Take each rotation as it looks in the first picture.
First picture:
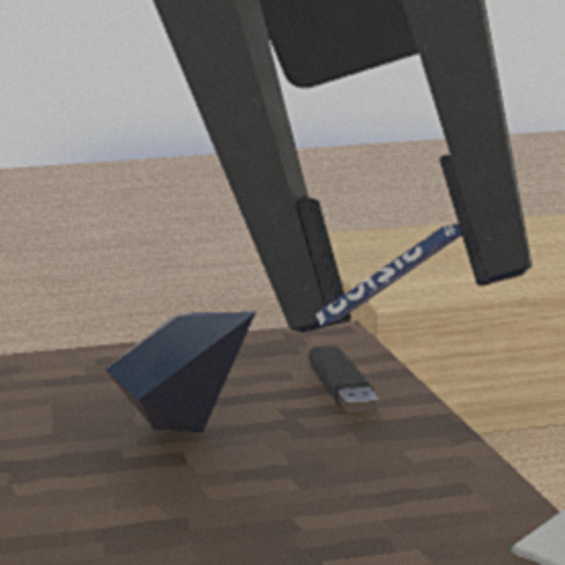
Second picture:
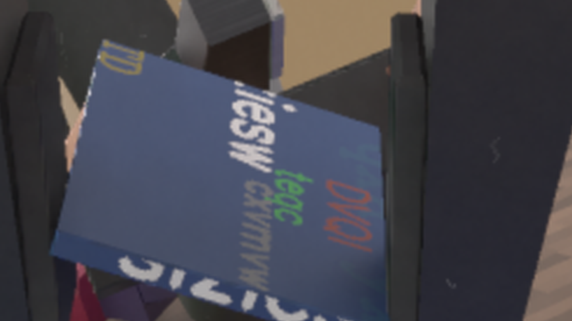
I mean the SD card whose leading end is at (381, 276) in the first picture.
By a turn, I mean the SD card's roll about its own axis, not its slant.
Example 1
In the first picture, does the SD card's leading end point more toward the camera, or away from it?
toward

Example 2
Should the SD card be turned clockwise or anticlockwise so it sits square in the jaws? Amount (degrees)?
clockwise, 19.2°

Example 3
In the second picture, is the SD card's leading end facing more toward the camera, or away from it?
away
